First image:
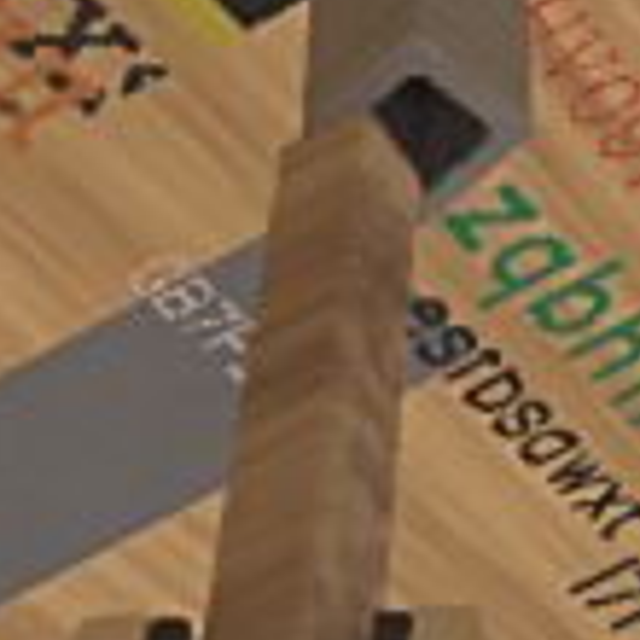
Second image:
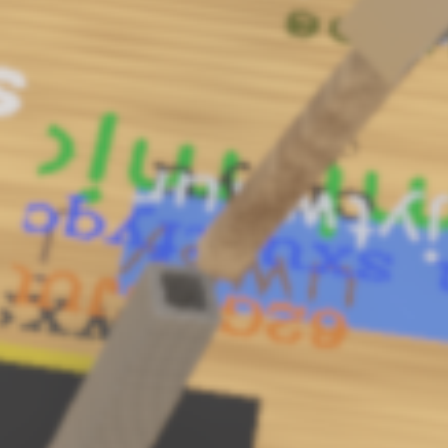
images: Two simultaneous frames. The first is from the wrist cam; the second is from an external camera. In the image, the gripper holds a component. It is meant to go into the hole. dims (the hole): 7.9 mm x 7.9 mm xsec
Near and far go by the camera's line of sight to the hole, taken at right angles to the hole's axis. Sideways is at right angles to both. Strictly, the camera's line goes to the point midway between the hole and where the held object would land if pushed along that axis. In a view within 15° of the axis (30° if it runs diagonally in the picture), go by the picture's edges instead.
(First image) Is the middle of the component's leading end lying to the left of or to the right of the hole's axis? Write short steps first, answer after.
Leading end at [349, 171], hole at [417, 136]
Gap along the axis ≈ 5.6 mm
Pushed straight in, it lands at [351, 125]
Its miss has a component of 67.2 px to the left
Scale that way ≈ 14.16 px/mm
Offset = 67.2 / 14.16 = 4.7 mm
Answer: Left
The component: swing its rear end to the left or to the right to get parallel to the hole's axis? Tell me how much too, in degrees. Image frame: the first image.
2 degrees right
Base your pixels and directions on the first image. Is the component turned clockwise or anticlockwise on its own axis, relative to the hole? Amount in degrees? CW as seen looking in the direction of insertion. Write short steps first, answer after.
Across its leading end, its midline runs from [302, 195] to [395, 146]
Matched to the hole, that would run from [312, 205] to [386, 136]
So it's rolled about 15° clockwise
Answer: 15 degrees clockwise
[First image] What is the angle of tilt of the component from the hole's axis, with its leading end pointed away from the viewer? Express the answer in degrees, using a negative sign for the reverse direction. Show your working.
If it were straight, the component would be seen about 36° from end-on
It's seen about 28° from end-on
Its rear end leans 36 - 28 = 8° toward the viewer, so its leading end points away from the viewer
Answer: 8
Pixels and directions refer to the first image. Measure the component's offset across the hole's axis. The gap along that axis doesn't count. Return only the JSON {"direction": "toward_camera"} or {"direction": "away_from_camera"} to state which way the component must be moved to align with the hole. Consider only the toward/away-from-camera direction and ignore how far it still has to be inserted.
{"direction": "away_from_camera"}
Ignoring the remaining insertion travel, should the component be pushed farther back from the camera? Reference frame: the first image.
Yes.
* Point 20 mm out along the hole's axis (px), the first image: [416, 308]
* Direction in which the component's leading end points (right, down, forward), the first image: [-0.09, -0.49, 0.87]
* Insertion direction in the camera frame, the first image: [-0.11, -0.60, 0.79]
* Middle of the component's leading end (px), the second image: [216, 260]
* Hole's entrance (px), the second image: [185, 290]
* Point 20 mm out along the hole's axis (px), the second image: [228, 210]
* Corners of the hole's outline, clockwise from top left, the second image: [159, 269], [202, 275], [210, 310], [167, 305]
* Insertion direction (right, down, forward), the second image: [-0.36, 0.67, 0.65]
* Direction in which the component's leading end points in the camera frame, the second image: [-0.47, 0.60, 0.65]
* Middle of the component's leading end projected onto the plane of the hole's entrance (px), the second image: [204, 281]
